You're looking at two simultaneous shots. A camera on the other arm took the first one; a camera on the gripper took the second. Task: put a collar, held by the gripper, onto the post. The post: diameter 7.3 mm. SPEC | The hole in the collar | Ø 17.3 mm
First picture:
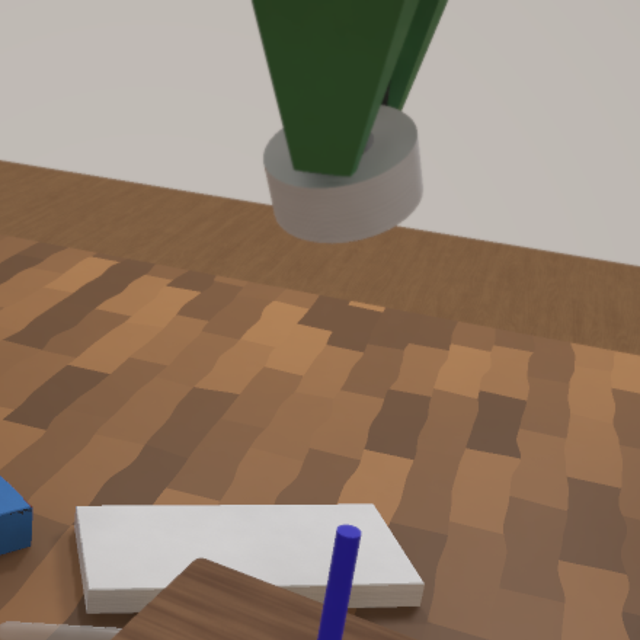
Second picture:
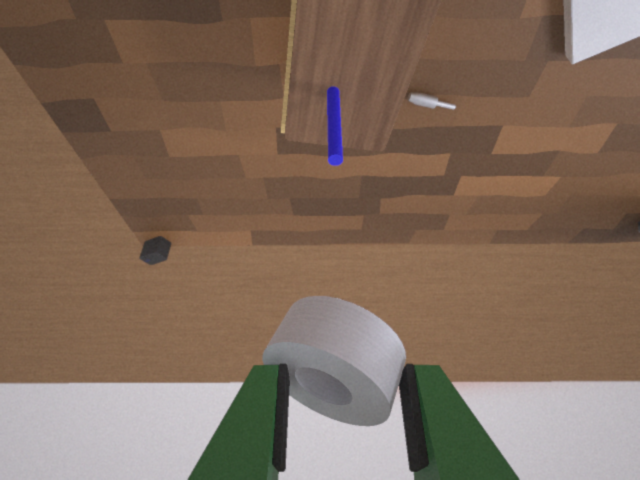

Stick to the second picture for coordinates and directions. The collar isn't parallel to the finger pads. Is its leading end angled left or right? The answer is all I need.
Right
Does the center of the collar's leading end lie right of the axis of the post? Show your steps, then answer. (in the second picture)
Leading end at (344, 339), post at (335, 160)
Gap along the axis ≈ 96.3 mm
Pushed straight on, it lands at (336, 134)
Its miss has a component of 1.7 px right
Scale that way ≈ 2.11 px/mm
Offset = 1.7 / 2.11 = 0.8 mm
So: Yes
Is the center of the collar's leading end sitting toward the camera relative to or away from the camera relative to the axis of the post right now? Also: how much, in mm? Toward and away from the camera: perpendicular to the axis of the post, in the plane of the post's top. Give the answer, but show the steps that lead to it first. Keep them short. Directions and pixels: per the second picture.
The second picture: leading end at (344, 339), post at (335, 160)
The first picture: leading end at (347, 199), post at (349, 531)
Let g be the gap along the axis, d the offset away from the second picture's camera, and s the offset to the right in the second picture
s ≈ 0.8 mm
In the second picture it looks 53.7 mm out along the axis: 0.68 g + 0.74 d = 53.7
In the first picture it looks -15.4 mm across the axis (right is positive): 1.0 d + 0.05 s = -15.4
Solving: g = 95.8 mm, d = -15.4 mm
So: Toward, 15.4 mm
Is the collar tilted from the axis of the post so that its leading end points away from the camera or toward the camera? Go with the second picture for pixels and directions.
Away
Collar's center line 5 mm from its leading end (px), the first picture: (344, 182)
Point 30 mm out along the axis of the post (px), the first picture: (365, 439)
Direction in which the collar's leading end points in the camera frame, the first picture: [0.26, 0.71, 0.66]
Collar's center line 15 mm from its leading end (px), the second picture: (325, 382)
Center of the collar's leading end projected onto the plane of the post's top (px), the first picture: (297, 517)
